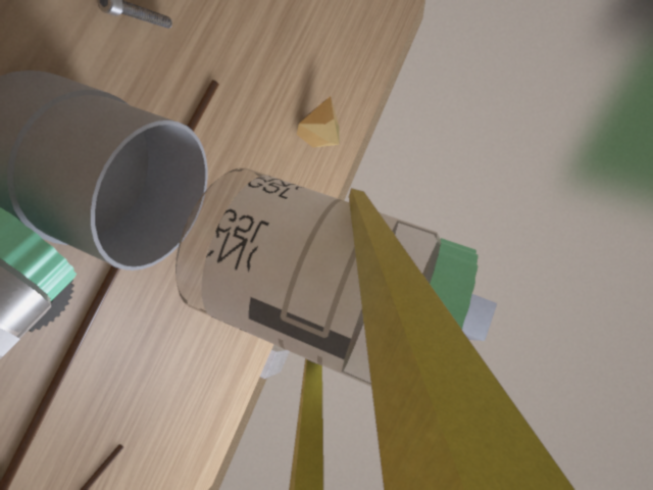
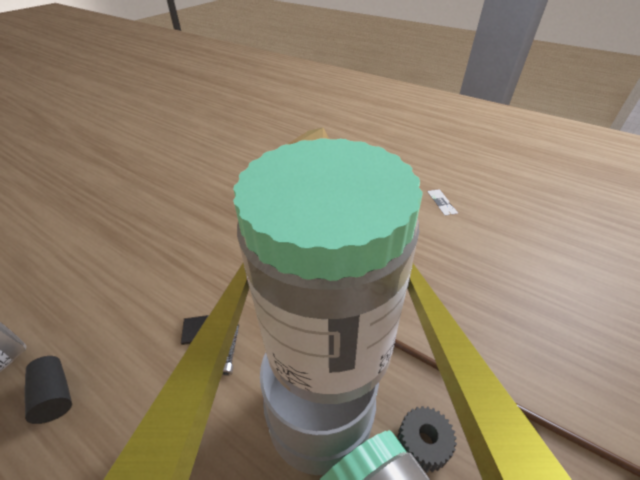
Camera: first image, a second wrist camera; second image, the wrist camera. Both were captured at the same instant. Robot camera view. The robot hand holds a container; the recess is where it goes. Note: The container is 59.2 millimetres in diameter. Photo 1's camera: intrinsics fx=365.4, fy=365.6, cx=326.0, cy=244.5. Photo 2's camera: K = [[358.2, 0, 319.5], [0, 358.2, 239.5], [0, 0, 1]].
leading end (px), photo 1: [222, 237]
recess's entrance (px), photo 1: [159, 198]
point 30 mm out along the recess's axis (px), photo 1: [220, 223]
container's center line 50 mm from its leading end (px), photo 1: [337, 282]
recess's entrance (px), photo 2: [319, 370]
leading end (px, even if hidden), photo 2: [328, 342]
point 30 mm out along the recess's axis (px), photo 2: [319, 341]
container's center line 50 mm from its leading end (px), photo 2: [328, 273]
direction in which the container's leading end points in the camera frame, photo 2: [0.02, 0.72, 0.69]
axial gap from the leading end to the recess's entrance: 33.6 mm
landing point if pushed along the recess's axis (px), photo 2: [327, 374]
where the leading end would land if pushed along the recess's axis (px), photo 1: [154, 209]

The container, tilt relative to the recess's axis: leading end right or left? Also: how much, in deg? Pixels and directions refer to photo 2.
right, 1°

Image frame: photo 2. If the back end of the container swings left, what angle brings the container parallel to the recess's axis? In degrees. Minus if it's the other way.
-1

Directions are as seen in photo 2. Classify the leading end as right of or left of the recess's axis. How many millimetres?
right, 4.5 mm

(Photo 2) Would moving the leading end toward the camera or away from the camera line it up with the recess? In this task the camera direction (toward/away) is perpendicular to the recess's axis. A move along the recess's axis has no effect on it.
away

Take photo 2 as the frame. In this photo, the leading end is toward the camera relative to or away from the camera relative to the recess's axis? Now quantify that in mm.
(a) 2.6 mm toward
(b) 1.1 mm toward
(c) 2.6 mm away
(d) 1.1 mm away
a

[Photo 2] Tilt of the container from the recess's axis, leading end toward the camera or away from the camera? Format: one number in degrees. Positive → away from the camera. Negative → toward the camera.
0

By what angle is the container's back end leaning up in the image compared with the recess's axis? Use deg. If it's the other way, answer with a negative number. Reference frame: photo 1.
1
